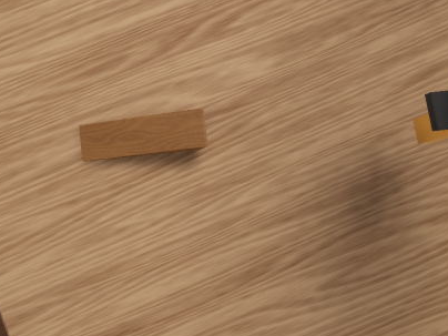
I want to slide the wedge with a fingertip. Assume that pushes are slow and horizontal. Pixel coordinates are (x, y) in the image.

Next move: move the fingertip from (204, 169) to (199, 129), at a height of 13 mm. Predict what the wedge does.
It slides, and turns counterclockwise by about 25° (seen from above).
